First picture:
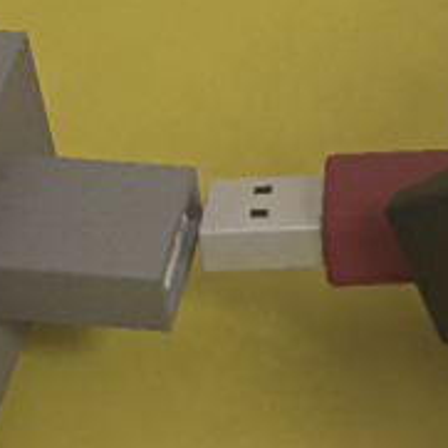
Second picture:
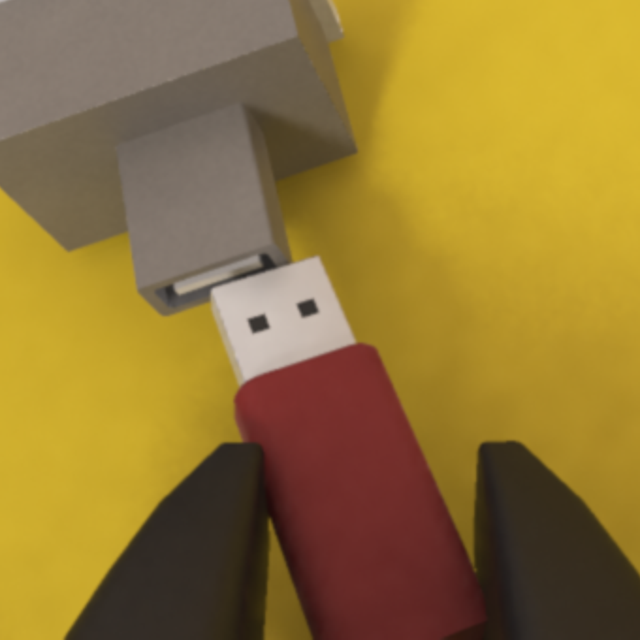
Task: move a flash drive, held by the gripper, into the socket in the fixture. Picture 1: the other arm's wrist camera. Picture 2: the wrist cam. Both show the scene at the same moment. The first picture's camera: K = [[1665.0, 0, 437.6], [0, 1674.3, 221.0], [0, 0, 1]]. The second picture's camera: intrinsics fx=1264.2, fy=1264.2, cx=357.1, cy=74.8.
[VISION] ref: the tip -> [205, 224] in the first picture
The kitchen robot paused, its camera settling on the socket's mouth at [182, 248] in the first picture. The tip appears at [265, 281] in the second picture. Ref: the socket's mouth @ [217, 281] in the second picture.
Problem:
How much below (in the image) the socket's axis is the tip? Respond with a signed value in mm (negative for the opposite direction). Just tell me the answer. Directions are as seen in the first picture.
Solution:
-2.4
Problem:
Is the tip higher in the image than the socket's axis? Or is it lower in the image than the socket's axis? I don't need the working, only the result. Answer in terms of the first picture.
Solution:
Higher
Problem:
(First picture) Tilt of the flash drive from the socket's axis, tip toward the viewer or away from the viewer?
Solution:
Toward
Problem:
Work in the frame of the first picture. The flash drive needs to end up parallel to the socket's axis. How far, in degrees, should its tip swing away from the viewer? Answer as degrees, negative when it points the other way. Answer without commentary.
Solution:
+6
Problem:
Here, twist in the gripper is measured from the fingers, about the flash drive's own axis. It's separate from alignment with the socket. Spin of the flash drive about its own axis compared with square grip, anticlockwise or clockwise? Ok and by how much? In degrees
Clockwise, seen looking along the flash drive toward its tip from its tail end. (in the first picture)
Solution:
Clockwise, 4°
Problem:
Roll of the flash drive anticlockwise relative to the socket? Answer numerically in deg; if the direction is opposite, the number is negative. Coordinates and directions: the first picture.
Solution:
-19
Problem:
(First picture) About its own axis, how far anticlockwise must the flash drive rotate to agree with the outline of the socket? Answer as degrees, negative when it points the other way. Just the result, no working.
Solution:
+19
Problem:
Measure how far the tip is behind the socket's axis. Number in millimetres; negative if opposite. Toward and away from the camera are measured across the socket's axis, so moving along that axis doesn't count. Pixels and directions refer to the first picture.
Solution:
+4.2
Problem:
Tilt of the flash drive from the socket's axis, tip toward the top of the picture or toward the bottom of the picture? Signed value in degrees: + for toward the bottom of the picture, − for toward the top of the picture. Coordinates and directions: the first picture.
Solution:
+7
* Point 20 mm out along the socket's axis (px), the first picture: [387, 263]
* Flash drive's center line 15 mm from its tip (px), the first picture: [356, 218]
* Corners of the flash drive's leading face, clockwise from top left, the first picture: [209, 178], [213, 218], [201, 273], [197, 231]
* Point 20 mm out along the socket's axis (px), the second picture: [252, 464]
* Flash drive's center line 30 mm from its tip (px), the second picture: [371, 549]
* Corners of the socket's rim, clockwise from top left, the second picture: [151, 290], [266, 252], [281, 271], [170, 309]
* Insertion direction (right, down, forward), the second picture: [-0.23, -0.79, 0.57]
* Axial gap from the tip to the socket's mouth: 1.1 mm
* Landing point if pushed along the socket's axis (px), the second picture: [263, 272]
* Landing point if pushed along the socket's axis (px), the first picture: [195, 224]
